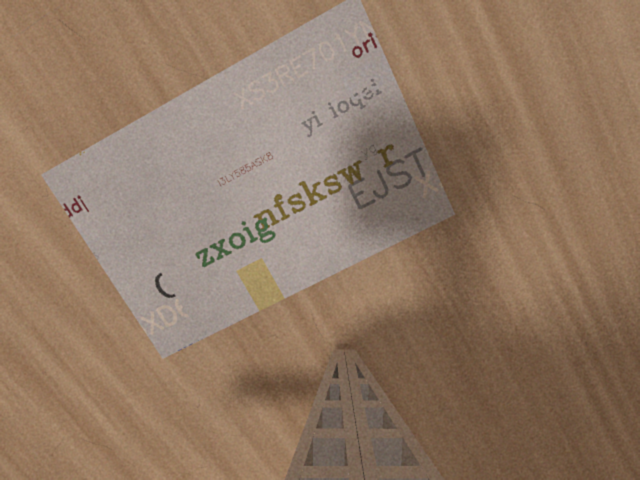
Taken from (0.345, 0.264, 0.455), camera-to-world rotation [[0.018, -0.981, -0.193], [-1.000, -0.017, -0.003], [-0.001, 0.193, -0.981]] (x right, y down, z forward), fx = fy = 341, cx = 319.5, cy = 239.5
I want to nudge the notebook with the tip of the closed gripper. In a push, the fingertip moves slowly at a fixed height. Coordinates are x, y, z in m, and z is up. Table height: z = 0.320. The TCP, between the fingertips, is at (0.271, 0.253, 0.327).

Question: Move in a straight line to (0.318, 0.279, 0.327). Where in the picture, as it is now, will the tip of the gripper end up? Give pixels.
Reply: (280, 243)

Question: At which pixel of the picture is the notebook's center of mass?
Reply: (253, 193)

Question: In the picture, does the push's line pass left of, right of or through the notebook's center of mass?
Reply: Through it

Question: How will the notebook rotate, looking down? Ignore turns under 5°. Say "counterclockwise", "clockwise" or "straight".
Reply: straight
